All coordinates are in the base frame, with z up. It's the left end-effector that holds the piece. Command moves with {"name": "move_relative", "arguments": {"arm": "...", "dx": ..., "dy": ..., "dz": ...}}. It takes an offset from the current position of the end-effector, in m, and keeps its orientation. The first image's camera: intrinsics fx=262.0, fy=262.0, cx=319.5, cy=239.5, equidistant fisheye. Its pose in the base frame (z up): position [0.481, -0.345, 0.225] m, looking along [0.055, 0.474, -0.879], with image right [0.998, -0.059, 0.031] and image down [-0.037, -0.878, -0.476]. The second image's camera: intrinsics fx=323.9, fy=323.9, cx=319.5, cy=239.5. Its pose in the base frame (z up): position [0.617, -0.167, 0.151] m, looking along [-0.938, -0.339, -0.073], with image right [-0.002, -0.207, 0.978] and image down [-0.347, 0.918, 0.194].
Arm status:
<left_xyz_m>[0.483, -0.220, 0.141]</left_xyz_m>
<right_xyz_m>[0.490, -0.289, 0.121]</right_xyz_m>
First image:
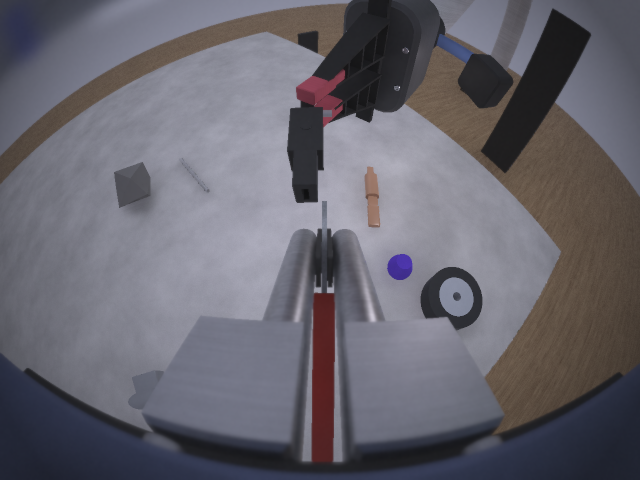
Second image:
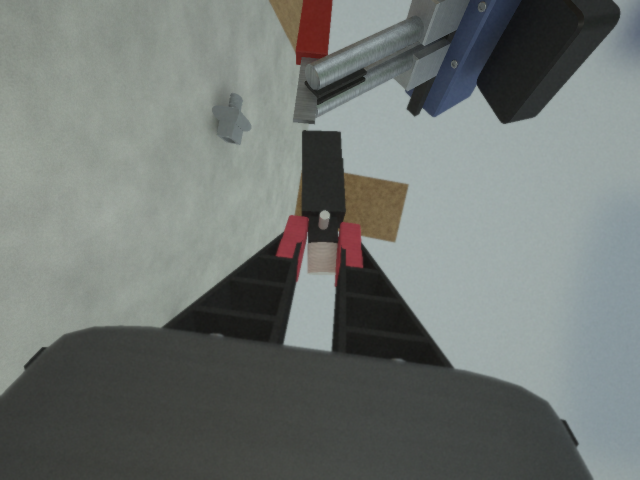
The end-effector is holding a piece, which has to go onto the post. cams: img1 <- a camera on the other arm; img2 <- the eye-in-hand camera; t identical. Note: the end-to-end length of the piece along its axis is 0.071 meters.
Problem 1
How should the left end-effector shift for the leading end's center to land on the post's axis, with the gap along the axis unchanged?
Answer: {"name": "move_relative", "arguments": {"arm": "left", "dx": 0.009, "dy": 0.001, "dz": -0.008}}
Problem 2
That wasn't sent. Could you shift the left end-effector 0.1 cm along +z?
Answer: {"name": "move_relative", "arguments": {"arm": "left", "dx": 0.000, "dy": 0.000, "dz": 0.001}}
